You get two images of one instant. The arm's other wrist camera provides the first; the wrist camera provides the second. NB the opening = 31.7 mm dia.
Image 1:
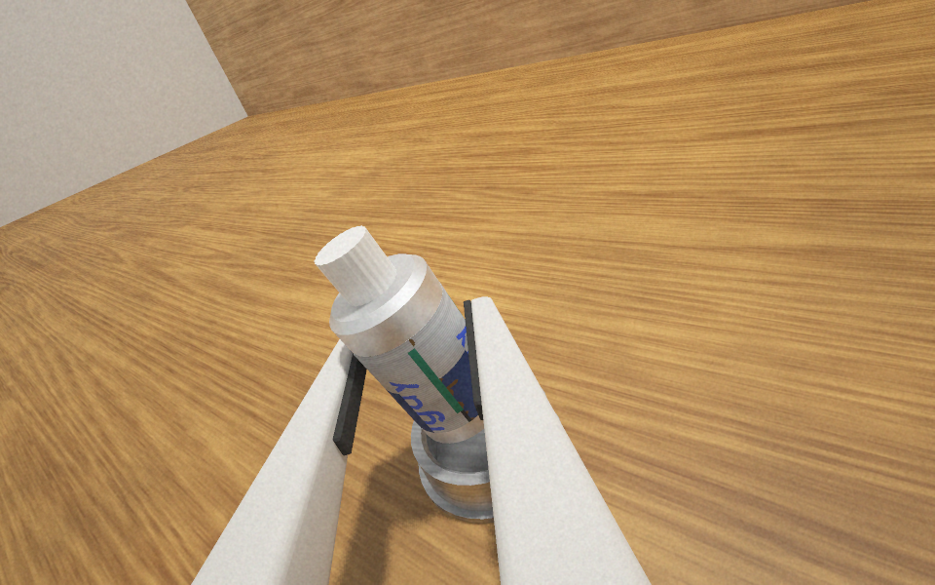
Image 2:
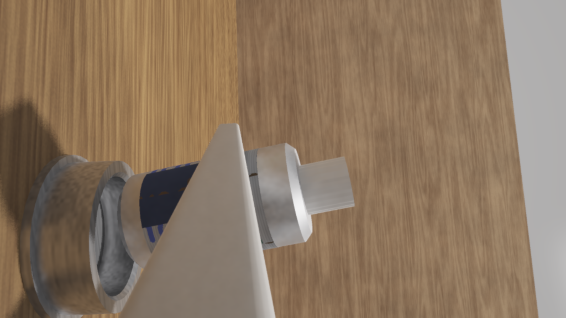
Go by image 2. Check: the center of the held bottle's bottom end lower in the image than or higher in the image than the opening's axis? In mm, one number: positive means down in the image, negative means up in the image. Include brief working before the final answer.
Leading end at (138, 223), opening at (121, 234)
Gap along the axis ≈ 4.4 mm
Pushed straight in, it lands at (122, 223)
Its miss has a component of 11.0 px up in the image
Scale that way ≈ 3.74 px/mm
Offset = 11.0 / 3.74 = 2.9 mm
Final answer: -2.9

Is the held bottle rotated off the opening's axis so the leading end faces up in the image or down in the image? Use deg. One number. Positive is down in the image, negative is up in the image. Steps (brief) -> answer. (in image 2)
Leading end at (138, 223)
50 mm back along its center line: (319, 187)
If it were straight, that would be at (322, 216)
The difference has a component of 27.9 px up in the image
At about 3.77 px/mm, that's 27.9 / 3.77 = 7.4 mm
Its back end leans asin(7.4 / 50) = 9° that way, so its leading end points down in the image
Final answer: 9

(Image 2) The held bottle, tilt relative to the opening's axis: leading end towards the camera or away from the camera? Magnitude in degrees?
Away, 8 degrees

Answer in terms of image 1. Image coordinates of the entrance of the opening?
(478, 418)

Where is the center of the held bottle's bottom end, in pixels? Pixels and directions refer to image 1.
(466, 405)

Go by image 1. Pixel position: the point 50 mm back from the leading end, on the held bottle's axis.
(361, 271)

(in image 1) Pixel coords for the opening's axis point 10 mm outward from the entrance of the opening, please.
(468, 394)

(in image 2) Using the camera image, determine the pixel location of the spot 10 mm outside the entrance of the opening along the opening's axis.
(158, 233)

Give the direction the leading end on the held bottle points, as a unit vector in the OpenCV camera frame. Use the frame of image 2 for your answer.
[-0.97, 0.20, 0.10]

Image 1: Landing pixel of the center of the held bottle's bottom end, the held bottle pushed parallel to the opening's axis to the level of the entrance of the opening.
(470, 415)
